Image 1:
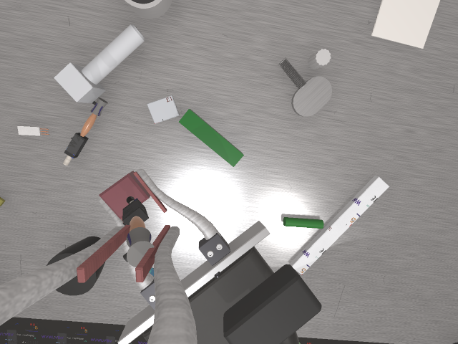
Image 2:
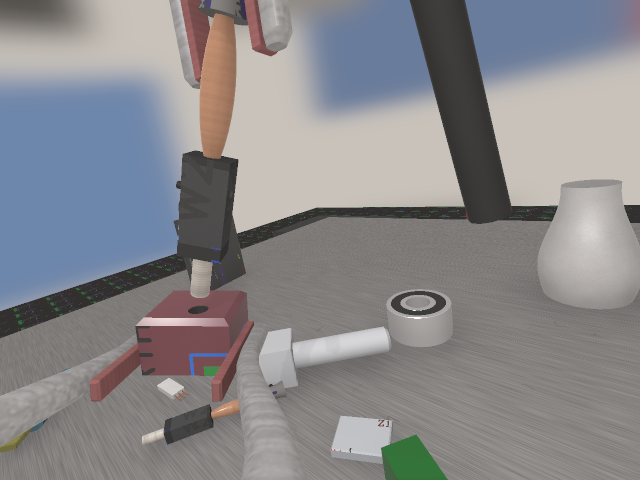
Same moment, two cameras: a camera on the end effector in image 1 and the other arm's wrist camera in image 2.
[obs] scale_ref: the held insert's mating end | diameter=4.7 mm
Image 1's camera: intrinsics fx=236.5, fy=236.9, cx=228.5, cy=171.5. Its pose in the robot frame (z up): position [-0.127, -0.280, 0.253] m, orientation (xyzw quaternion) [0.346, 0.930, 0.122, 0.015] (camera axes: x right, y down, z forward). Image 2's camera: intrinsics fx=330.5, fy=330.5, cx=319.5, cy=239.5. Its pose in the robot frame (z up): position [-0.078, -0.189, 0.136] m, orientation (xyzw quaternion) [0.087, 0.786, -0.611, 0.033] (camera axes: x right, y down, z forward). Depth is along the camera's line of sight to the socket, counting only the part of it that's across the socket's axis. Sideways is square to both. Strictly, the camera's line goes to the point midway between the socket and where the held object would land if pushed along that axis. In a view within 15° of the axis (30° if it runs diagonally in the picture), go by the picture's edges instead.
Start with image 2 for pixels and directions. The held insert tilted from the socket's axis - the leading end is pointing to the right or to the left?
Left

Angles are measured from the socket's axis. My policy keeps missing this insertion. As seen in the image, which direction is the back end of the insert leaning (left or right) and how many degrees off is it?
Right, 8 degrees

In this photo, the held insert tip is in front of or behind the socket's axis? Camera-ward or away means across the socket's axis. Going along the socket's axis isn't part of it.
In front

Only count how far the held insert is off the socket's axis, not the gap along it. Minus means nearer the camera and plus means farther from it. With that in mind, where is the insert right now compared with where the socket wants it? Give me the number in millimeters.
-3.1 mm

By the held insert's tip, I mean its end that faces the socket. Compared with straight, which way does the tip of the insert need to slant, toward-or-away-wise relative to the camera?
Toward the camera

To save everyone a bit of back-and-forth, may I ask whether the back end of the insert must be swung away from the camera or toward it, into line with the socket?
Away
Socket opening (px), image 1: [130, 200]
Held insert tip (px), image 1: [133, 203]
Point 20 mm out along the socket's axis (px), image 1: [122, 208]
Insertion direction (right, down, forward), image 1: [-0.18, -0.13, 0.98]
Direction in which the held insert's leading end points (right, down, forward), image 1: [-0.40, -0.10, 0.91]
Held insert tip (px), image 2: [199, 293]
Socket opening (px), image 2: [198, 309]
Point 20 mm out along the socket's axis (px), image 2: [191, 238]
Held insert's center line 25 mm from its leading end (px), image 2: [208, 201]
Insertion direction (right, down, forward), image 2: [0.00, 0.97, 0.24]
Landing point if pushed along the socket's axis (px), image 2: [201, 313]
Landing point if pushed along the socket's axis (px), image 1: [135, 201]

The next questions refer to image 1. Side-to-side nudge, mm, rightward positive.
-3.0 mm

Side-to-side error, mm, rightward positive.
3.0 mm
